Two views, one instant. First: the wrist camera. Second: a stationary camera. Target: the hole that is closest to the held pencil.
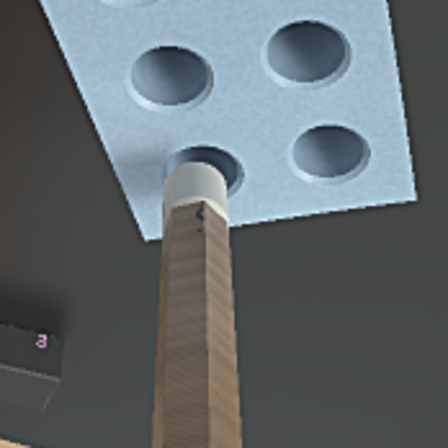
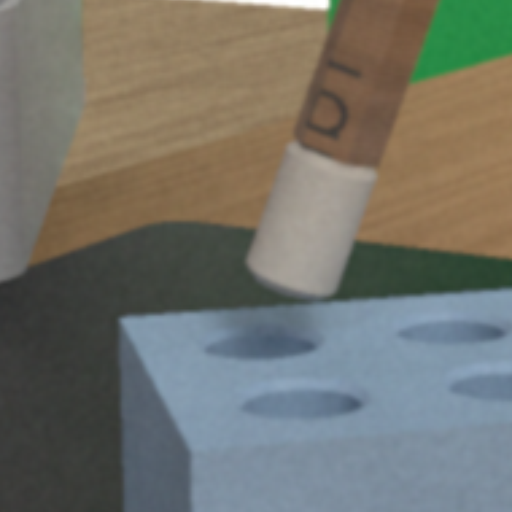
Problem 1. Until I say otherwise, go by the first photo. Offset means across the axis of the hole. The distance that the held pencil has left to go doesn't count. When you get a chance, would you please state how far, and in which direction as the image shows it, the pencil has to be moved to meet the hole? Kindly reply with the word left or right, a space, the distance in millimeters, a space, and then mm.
right 1.1 mm
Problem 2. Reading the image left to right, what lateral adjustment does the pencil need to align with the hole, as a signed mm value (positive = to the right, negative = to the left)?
+1.1 mm
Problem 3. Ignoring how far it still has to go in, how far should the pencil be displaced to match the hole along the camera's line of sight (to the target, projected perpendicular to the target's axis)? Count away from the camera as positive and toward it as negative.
+2.6 mm
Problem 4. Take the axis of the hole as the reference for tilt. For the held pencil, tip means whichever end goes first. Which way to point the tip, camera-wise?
Toward the camera.
